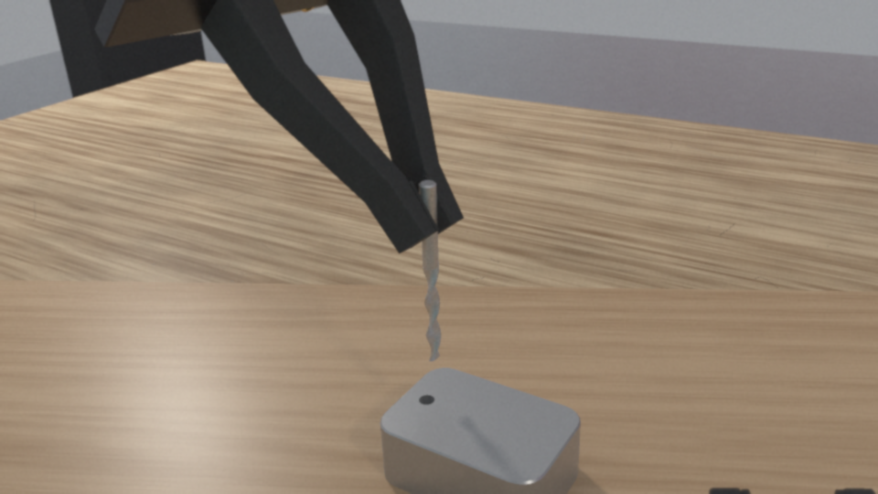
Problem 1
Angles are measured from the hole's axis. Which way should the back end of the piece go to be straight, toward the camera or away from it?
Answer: Away from the camera, by 3°.

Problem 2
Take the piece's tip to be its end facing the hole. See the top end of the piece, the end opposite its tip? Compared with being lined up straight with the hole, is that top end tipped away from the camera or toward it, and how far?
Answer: Toward the camera, 3 degrees.

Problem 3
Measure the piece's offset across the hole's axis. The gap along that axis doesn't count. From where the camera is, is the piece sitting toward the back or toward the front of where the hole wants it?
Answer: back

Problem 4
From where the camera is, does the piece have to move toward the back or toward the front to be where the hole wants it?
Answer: front

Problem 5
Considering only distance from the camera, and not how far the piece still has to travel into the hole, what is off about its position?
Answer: It is too far from the camera

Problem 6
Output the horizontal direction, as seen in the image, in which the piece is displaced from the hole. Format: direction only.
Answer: right
